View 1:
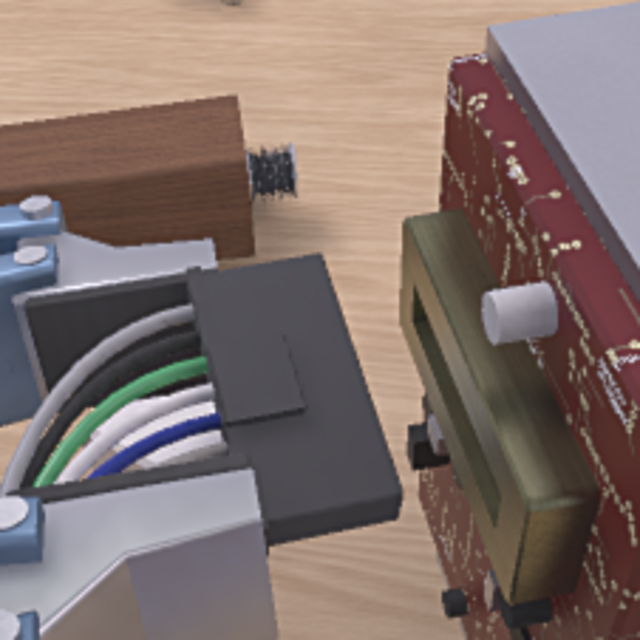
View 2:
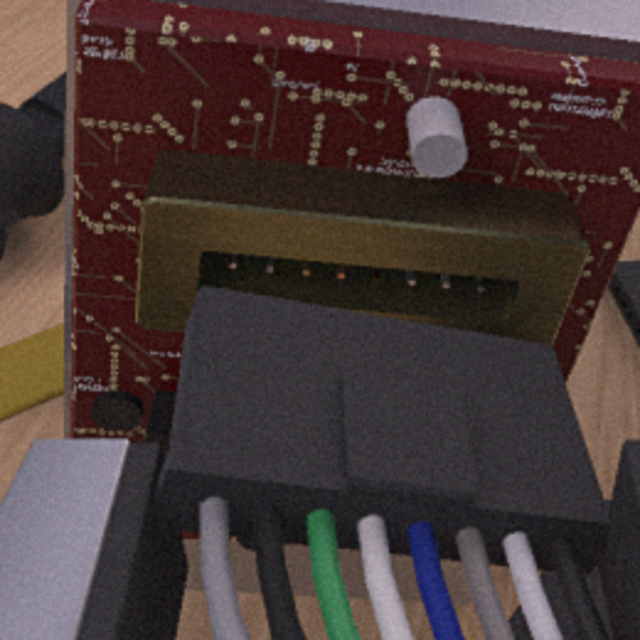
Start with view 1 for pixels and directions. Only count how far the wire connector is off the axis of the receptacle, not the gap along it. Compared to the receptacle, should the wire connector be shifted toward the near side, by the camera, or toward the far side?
Toward the far side, 5.4 mm.
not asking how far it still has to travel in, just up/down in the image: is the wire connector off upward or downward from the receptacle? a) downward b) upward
b
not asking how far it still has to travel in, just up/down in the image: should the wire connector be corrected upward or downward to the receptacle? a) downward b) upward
a
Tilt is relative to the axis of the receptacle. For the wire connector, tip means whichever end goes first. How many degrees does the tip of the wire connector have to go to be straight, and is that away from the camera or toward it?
2.8°, toward the camera
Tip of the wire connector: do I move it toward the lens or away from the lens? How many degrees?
Toward the lens, 2.8°
